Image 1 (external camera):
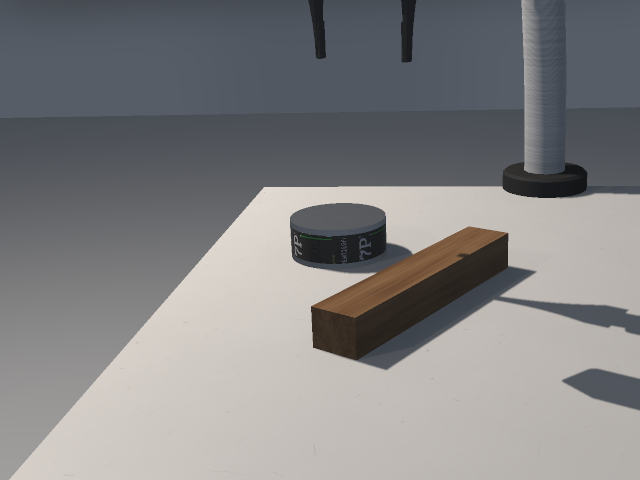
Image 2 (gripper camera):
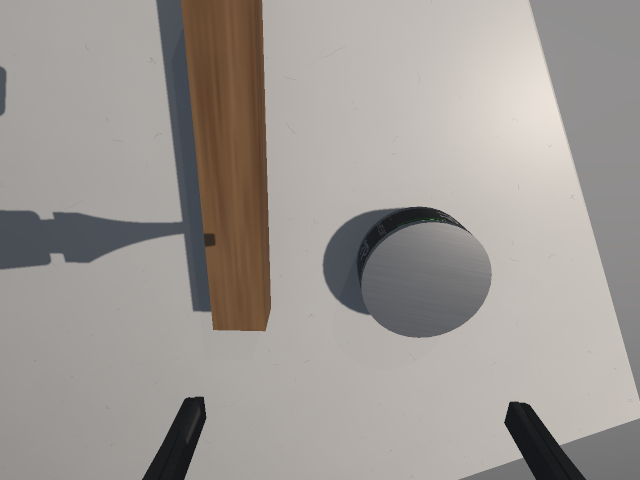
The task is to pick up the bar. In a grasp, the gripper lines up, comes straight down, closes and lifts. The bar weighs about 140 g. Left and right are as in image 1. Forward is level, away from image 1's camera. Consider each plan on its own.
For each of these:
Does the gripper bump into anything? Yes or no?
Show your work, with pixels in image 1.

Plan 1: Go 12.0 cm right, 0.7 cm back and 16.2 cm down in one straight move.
Path of the gripper's tip: (362, 60) to (517, 256)
Height above the table: 17.8 cm to 1.6 cm
After 18.4 cm, a finger hits the bar at (460, 234).
Answer: Yes

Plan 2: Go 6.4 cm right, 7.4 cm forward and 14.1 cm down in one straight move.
Path of the gripper's tip: (362, 60) to (435, 207)
Height above the table: 17.8 cm to 3.7 cm
Nothing is in the way.
Answer: No

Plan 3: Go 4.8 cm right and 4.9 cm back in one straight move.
Path of the gripper's tip: (362, 60) to (433, 65)
Height above the table: 17.8 cm to 17.8 cm
Nothing is in the way.
Answer: No
